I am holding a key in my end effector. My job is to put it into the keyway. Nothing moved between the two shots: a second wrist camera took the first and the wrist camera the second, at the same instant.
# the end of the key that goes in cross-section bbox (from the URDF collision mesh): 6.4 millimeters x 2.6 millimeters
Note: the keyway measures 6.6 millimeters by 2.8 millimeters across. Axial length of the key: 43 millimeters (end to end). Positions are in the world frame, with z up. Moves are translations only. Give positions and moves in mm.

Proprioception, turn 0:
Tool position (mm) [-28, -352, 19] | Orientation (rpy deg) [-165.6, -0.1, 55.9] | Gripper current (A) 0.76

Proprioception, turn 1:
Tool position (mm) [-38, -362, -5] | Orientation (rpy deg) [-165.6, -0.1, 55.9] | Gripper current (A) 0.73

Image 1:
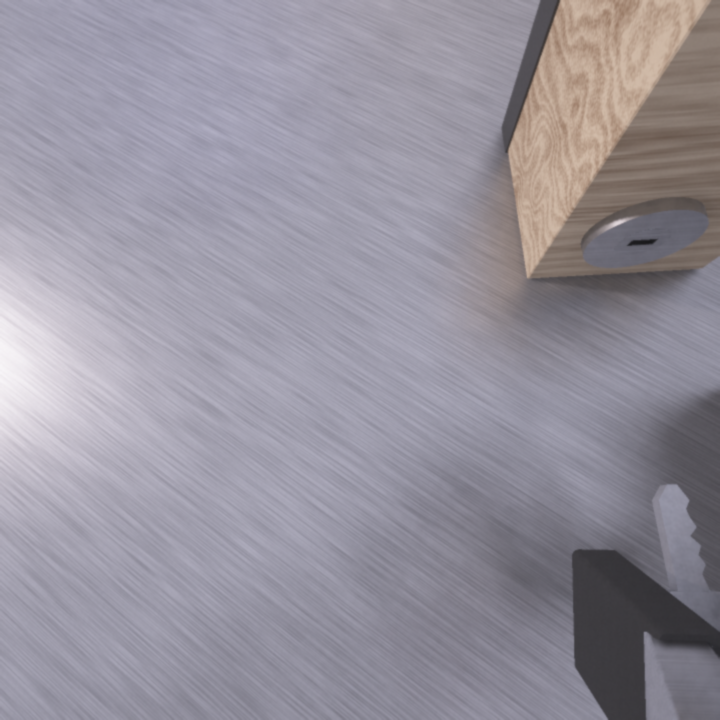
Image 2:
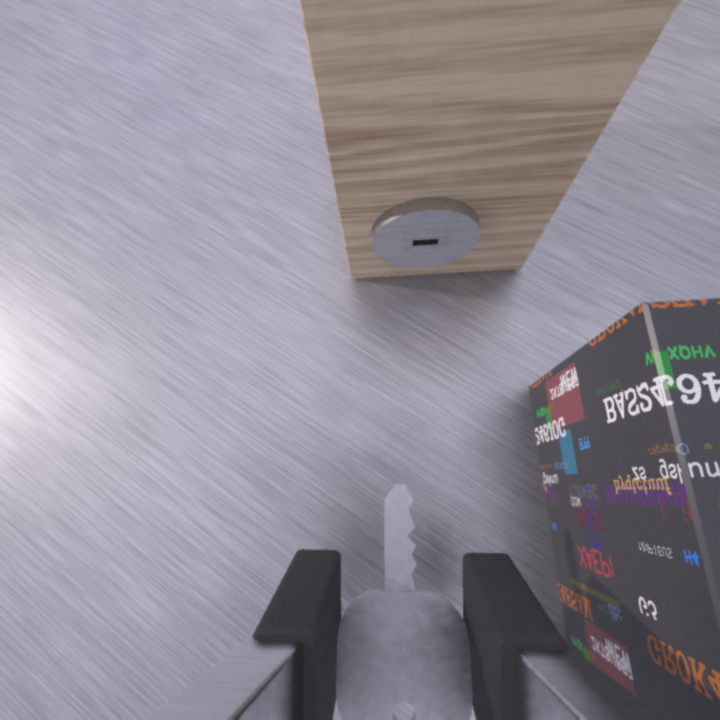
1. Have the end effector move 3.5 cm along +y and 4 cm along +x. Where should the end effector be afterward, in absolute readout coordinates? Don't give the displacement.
[2, -327, -5]

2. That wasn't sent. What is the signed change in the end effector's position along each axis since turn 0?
[-10, -10, -24]

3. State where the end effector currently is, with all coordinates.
[-38, -362, -5]
